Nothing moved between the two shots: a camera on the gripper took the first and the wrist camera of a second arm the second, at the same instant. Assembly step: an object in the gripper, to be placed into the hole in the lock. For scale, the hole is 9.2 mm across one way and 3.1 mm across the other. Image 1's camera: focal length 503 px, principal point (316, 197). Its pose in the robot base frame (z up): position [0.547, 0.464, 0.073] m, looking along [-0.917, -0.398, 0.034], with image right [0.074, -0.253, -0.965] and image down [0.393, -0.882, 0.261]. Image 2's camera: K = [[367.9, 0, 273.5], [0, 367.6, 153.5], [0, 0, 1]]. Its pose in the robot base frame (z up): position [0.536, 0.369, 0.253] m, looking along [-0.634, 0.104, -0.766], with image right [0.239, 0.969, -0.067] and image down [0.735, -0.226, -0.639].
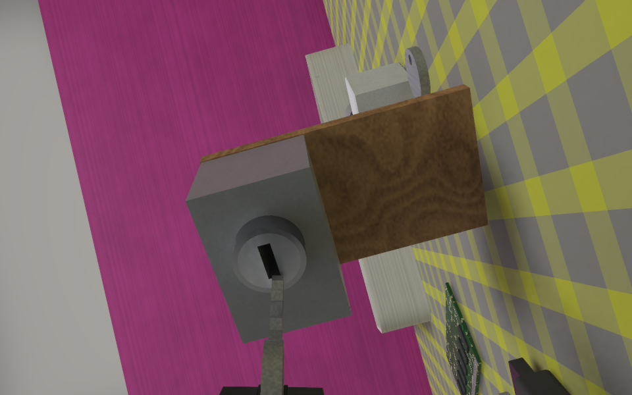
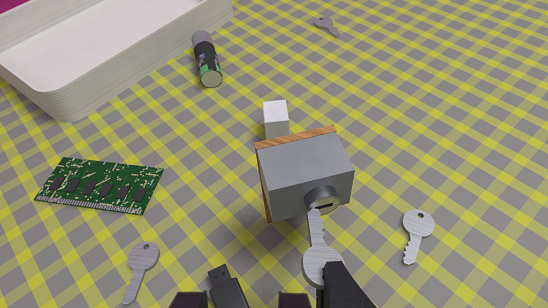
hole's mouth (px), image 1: (269, 261)
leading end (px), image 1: (277, 279)
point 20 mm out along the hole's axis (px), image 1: (268, 312)
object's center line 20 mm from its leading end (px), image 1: (275, 348)
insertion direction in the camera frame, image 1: [-0.07, -0.39, 0.92]
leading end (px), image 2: (314, 210)
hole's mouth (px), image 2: (323, 206)
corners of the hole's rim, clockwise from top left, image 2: (315, 206), (332, 202), (332, 205), (315, 210)
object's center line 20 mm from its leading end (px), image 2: (320, 245)
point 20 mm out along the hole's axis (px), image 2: (337, 241)
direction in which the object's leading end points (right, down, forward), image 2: [-0.05, -0.71, 0.71]
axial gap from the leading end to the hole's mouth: 0.5 mm
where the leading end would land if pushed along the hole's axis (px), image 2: (314, 209)
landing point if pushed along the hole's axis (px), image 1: (277, 278)
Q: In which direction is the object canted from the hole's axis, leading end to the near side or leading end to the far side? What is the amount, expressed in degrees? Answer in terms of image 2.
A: 7 degrees to the far side
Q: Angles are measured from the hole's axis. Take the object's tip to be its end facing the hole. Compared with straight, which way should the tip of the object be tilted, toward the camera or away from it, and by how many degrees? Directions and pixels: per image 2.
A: Toward the camera, 7°
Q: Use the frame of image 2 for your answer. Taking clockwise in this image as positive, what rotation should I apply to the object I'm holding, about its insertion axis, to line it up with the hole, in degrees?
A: -15°
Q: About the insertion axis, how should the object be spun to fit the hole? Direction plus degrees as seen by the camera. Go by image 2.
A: CCW 15°
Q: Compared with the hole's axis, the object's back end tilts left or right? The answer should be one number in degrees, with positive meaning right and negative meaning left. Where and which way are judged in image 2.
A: -9
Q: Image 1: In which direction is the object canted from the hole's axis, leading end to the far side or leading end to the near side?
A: near side
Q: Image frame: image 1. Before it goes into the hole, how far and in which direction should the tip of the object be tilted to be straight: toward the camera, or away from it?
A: 12° away from the camera
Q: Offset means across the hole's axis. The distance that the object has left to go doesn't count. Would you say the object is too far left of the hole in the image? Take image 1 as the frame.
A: No
